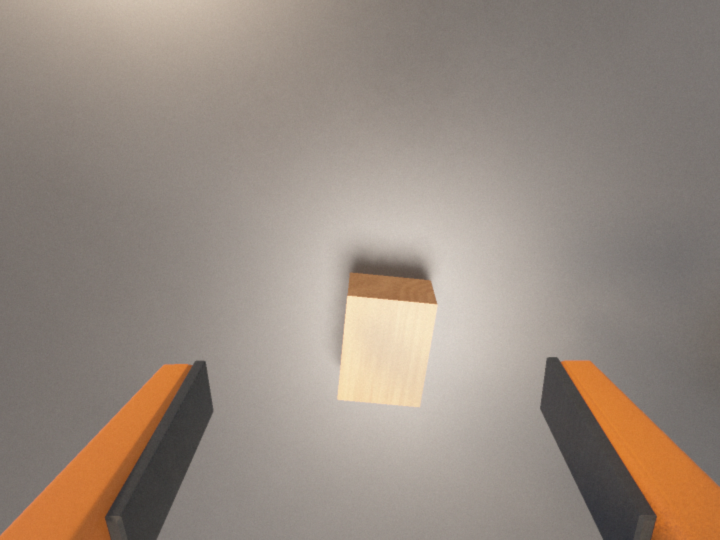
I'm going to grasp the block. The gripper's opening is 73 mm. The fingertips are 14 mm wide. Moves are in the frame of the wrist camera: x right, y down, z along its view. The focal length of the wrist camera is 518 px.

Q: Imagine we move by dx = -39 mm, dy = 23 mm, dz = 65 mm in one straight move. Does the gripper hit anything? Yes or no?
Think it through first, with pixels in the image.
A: Path of the gripper's tip: (375, 384) to (256, 410)
Height above the table: 111 mm to 60 mm
Nothing is in the way.
Answer: No

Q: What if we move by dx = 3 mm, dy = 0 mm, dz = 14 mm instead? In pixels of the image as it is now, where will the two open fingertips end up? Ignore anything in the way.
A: (240, 373) and (535, 370)

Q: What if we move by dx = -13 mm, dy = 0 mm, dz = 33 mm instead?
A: (197, 359) and (454, 357)

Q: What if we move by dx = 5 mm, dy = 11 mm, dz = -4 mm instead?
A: (230, 442) and (575, 440)
